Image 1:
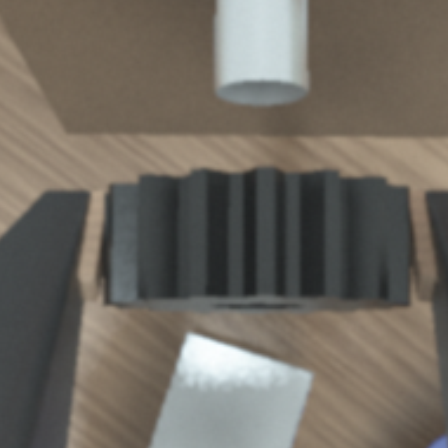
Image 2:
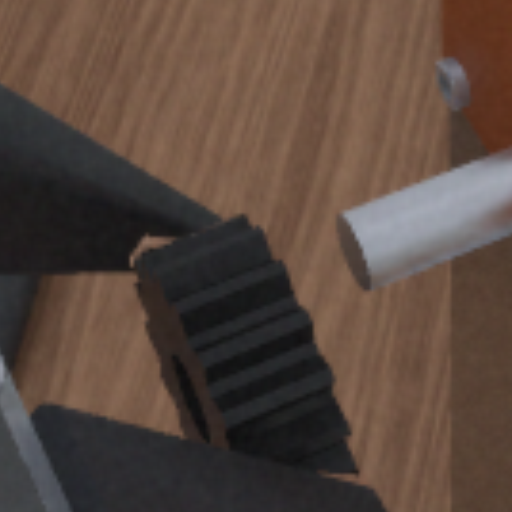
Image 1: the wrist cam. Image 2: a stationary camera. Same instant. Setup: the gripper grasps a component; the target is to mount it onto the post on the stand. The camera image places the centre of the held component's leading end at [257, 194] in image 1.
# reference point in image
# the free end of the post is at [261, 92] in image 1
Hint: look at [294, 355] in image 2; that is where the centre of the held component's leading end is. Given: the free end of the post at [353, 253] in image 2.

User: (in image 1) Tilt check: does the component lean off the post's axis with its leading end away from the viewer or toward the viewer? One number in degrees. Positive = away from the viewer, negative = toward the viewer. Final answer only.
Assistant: -1
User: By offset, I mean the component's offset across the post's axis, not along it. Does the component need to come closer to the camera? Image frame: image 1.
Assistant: Yes.
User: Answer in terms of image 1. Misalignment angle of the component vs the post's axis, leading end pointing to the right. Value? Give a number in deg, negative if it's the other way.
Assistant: 0
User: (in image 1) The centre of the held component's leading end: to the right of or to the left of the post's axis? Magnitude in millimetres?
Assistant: 0 mm
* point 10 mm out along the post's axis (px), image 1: [261, 188]
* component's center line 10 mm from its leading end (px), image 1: [257, 280]
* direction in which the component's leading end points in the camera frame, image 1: [0.00, -1.00, 0.10]
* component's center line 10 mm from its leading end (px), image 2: [215, 388]
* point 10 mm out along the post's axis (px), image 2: [271, 285]
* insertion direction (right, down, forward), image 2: [0.89, -0.31, 0.34]
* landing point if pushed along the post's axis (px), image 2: [357, 329]
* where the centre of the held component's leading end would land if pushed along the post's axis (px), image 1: [257, 126]
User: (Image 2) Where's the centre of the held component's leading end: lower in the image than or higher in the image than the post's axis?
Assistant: lower
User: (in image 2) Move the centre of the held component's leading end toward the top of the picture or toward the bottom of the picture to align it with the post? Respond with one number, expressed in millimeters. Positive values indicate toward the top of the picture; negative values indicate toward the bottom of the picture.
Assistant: +8
